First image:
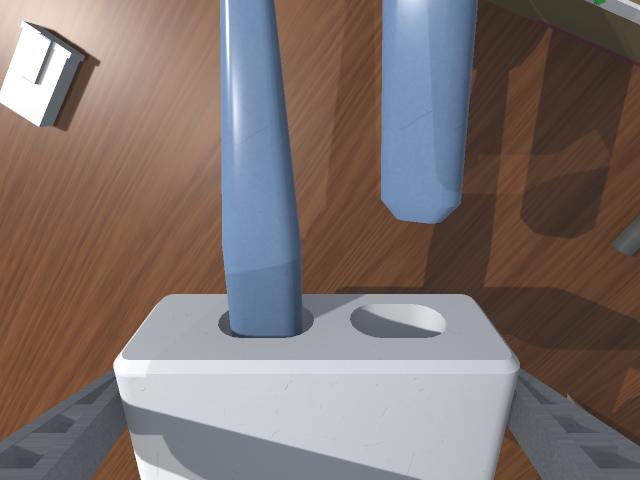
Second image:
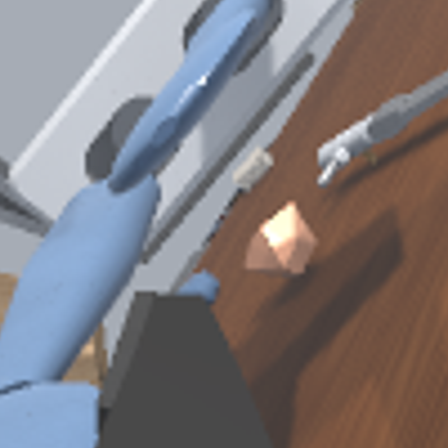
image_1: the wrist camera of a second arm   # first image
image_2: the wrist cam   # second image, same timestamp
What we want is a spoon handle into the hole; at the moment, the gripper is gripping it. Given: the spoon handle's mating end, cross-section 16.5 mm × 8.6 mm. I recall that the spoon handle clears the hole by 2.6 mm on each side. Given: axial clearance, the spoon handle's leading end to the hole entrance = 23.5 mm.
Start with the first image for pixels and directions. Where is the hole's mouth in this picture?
[397, 319]
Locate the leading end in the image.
[418, 218]
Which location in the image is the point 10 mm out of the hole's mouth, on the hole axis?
[401, 280]
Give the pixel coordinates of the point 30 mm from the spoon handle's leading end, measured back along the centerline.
[425, 63]
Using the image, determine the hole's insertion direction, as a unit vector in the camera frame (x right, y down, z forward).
[0.00, 0.93, 0.37]
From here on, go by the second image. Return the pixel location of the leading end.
[117, 198]
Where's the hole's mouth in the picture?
[133, 148]
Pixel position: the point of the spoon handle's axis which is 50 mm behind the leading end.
[80, 267]
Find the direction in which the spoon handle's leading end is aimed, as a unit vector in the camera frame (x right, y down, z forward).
[0.00, -0.15, 0.99]
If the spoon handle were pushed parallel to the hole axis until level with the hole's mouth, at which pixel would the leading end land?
[134, 170]
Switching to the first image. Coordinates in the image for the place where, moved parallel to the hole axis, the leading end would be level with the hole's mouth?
[409, 313]
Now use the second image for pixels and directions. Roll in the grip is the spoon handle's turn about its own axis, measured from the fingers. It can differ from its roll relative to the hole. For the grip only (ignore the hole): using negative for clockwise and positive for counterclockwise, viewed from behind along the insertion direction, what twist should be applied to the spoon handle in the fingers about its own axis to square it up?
-22.2°
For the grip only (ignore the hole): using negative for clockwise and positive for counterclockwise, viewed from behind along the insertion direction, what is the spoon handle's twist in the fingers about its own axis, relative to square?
22.2°
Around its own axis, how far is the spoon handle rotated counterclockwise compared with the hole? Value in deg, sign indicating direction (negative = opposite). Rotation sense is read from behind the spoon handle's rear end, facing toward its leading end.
-29.1
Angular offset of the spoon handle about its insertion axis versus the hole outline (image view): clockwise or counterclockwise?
clockwise
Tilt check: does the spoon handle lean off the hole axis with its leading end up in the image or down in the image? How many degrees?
down, 1.4°
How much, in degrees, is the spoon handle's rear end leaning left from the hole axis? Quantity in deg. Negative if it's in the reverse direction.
-2.4
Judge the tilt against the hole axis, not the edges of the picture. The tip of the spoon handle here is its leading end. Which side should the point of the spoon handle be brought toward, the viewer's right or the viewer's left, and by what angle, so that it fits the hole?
The viewer's right, 2.4°
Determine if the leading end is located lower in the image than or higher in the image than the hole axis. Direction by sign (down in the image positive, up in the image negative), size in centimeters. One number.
0.43
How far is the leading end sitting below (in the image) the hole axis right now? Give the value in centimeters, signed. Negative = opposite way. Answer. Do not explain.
0.43
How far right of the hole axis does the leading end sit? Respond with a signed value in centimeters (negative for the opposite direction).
0.01
